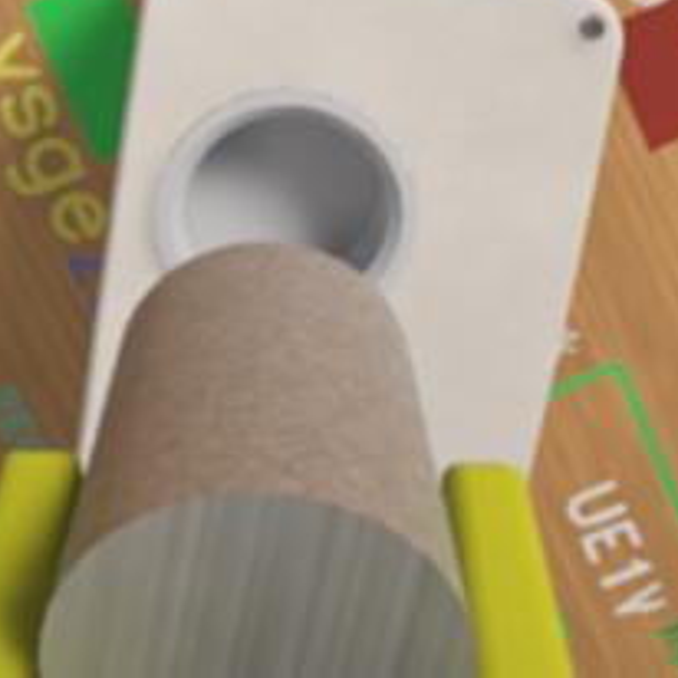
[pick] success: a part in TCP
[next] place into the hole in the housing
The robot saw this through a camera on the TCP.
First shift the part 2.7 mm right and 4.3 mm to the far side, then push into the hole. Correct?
Yes. It's already straight, so go ahead.
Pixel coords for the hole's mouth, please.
(286, 217)
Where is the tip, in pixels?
(263, 378)
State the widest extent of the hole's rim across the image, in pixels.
207
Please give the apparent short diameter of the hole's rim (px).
194
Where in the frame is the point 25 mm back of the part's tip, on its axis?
(261, 487)
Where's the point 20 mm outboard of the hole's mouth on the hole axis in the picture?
(286, 260)
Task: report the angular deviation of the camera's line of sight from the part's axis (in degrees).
24
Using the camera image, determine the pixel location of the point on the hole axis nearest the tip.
(289, 414)
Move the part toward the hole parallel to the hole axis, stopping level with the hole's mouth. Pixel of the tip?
(268, 190)
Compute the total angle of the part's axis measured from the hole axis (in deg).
0
